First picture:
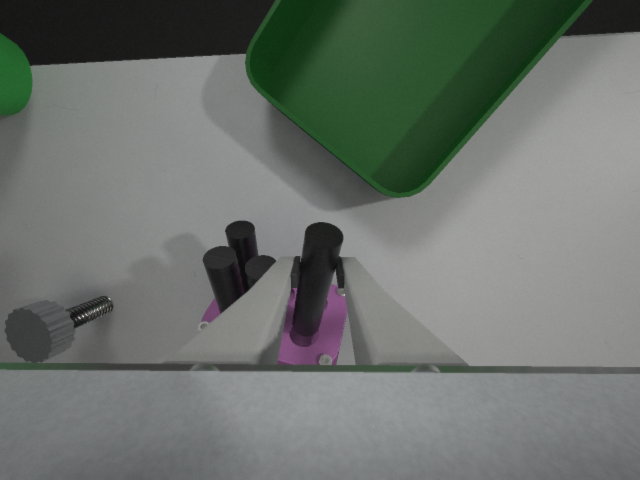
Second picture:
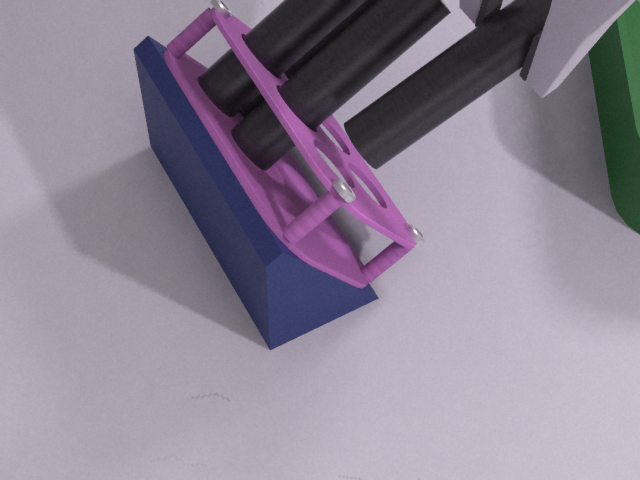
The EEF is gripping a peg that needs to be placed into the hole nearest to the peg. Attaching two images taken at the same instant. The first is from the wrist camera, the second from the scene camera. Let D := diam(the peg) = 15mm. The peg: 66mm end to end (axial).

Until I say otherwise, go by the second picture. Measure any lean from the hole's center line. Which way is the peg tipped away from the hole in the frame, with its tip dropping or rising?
rising
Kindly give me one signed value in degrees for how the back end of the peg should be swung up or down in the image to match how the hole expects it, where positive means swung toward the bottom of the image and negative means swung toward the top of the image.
-5°
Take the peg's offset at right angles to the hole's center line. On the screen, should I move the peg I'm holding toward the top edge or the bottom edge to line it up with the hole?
top
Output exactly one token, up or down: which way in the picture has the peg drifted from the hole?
down
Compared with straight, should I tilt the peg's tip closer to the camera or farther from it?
Closer to the camera.
